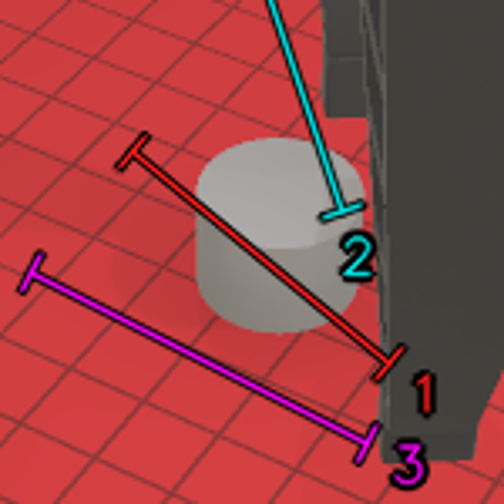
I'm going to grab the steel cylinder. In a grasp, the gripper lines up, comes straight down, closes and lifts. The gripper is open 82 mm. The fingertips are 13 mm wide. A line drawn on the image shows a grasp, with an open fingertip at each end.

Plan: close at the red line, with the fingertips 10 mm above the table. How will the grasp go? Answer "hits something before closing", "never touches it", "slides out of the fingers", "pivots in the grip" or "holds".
holds
